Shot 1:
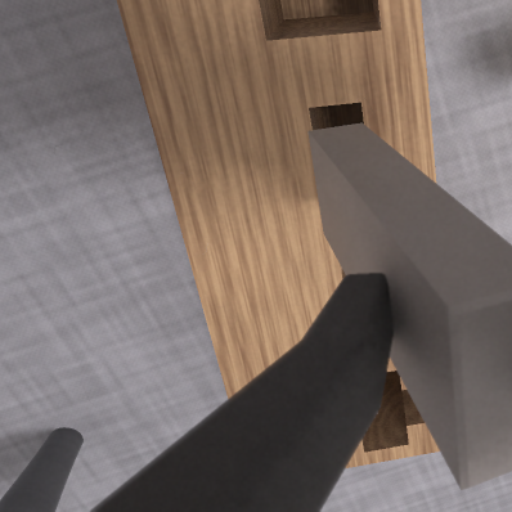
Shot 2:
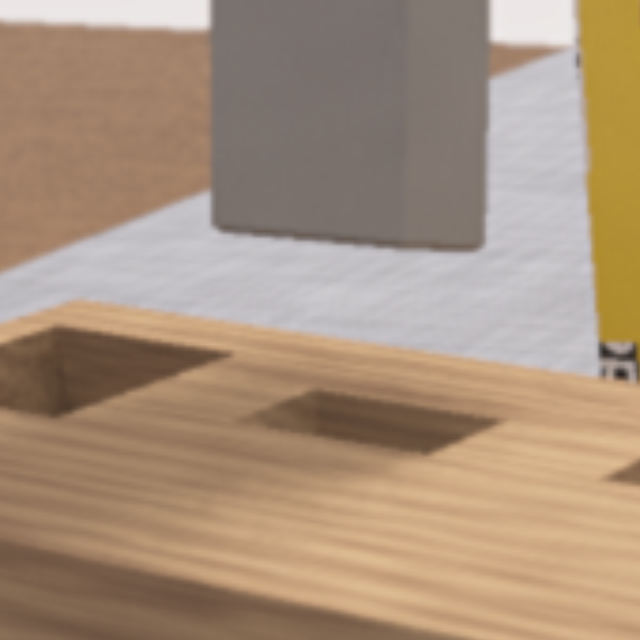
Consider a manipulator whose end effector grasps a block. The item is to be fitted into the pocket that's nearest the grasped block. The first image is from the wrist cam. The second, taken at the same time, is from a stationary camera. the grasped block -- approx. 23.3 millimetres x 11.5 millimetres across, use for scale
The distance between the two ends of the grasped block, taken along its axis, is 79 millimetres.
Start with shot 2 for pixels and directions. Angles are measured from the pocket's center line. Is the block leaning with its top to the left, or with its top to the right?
Top to the right
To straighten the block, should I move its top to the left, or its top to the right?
Top to the left
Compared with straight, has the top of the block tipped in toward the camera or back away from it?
It has tipped 11 degrees back away from the camera.
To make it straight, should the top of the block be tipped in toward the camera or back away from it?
It should be tipped 11 degrees in toward the camera.
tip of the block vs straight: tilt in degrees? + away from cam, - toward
-11°
